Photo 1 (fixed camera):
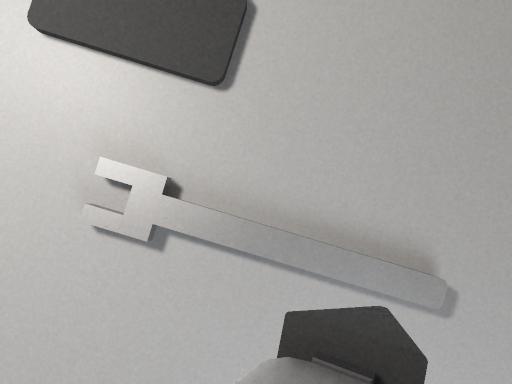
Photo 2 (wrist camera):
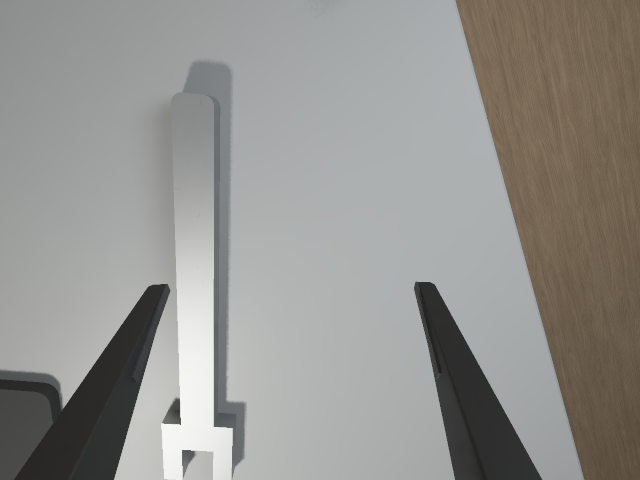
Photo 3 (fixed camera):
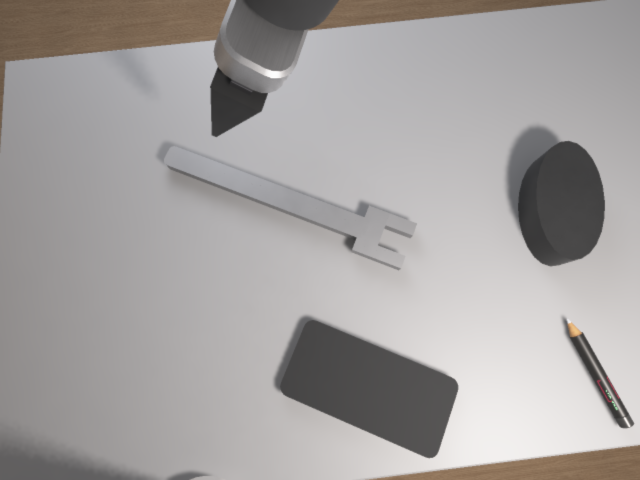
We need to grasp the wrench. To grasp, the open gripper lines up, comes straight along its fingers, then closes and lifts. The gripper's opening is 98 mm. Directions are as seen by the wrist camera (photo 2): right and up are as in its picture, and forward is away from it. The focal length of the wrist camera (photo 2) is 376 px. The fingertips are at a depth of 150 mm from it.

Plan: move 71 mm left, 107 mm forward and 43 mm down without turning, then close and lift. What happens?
It's held firmly, and lifts cleanly.

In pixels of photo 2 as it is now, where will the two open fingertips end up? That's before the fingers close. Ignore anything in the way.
(127, 330) and (271, 329)

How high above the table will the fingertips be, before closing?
6 mm
